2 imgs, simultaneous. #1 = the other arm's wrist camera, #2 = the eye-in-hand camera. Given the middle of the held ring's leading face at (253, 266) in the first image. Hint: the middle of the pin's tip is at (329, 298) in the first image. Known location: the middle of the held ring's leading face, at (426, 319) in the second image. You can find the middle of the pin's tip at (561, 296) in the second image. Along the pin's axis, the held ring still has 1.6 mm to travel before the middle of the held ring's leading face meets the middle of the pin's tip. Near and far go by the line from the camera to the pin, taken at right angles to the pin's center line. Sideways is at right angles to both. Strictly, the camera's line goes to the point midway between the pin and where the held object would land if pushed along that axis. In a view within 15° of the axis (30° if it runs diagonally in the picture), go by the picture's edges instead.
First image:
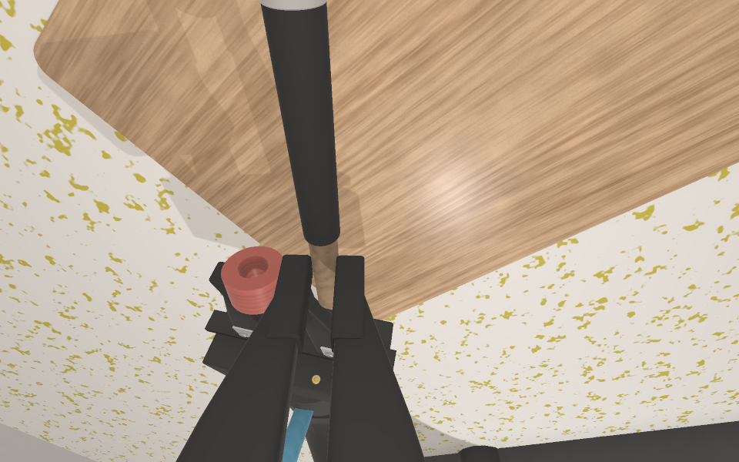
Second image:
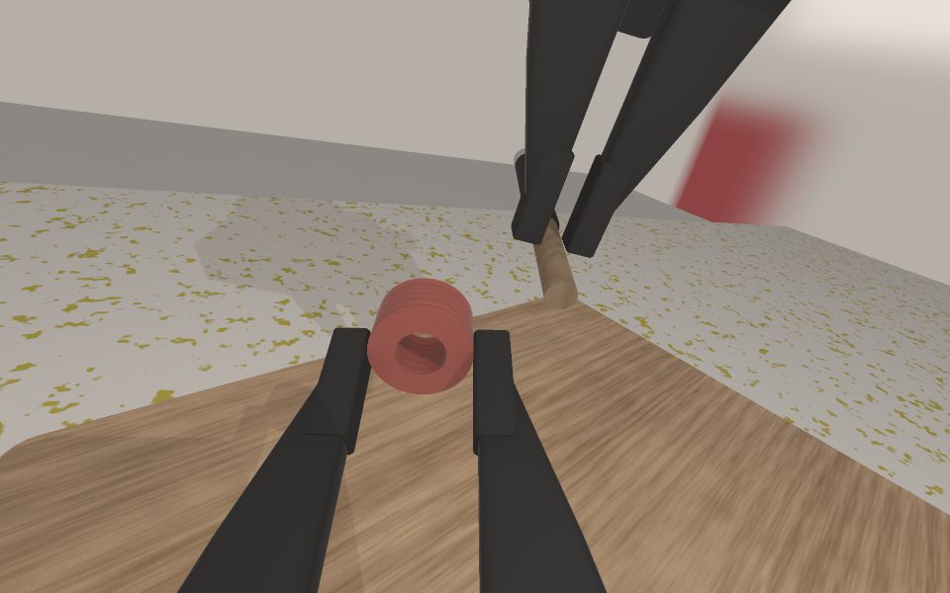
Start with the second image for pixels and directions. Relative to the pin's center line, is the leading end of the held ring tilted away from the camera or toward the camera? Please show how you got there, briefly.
Leading end at (426, 319)
10 mm back along its center line: (422, 342)
If it were straight, that would be at (422, 346)
The difference has a component of 3.8 px toward the camera
At about 3.15 px/mm, that's 3.8 / 3.15 = 1.2 mm
Its tail end leans asin(1.2 / 10) = 7° that way, so its leading end points away from the camera
=> Away
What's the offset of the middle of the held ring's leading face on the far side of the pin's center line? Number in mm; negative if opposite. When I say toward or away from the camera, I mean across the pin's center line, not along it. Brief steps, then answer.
The second image: leading end at (426, 319), pin at (561, 296)
The first image: leading end at (253, 266), pin at (329, 298)
Let g be the gap along the axis, d the offset away from the second image's camera, and s the offset to the right in the second image
s ≈ -34.4 mm
In the second image it looks -2.6 mm out along the axis: 0.62 g + 0.76 d + 0.2 s = -2.6
In the first image it looks -16.4 mm out along the axis: 0.51 g - 0.76 d + 0.41 s = -16.4
Solving: g = 1.8 mm, d = 4.2 mm
=> +4.2
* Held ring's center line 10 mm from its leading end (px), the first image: (257, 283)
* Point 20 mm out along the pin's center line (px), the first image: (332, 323)
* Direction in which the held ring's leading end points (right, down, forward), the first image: [0.04, -0.76, -0.65]
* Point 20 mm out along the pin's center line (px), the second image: (575, 352)
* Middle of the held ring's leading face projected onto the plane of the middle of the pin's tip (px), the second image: (426, 315)
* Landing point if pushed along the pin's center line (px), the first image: (252, 264)
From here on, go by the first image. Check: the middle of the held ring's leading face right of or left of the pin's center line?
Left
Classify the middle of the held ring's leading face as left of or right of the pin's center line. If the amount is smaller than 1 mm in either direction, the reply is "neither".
Left
